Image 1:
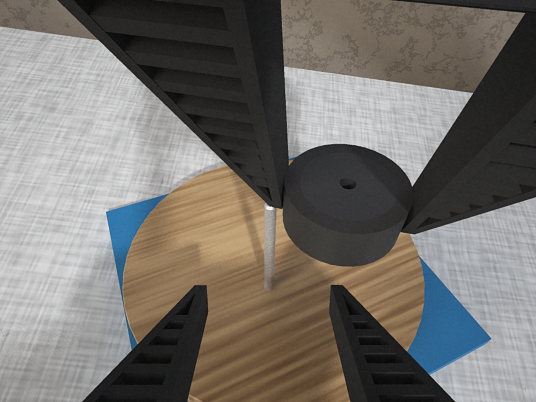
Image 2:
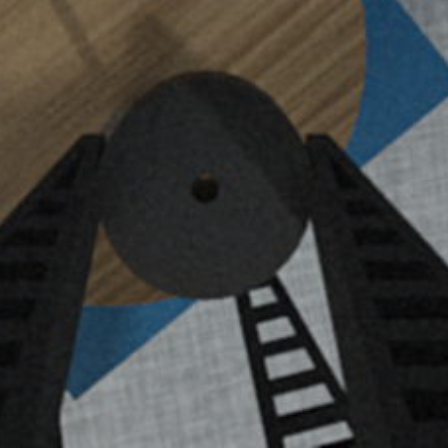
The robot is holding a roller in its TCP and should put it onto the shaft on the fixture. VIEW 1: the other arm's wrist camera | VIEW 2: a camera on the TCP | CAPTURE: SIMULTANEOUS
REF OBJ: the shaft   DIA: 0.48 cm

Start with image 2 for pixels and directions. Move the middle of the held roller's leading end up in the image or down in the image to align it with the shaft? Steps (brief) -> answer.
Leading end at (205, 166), shaft at (85, 161)
Gap along the axis ≈ 0.3 mm
Pushed straight on, it lands at (205, 165)
Its miss has a component of 5.0 px down in the image
Scale that way ≈ 4.64 px/mm
Offset = 5.0 / 4.64 = 1.1 mm
Final answer: Up
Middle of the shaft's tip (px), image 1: (270, 203)
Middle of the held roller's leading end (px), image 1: (339, 218)
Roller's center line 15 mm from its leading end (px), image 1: (346, 190)
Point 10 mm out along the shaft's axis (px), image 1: (270, 185)
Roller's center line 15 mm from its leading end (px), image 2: (205, 184)
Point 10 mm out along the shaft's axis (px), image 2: (76, 172)
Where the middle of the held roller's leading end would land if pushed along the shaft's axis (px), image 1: (339, 219)
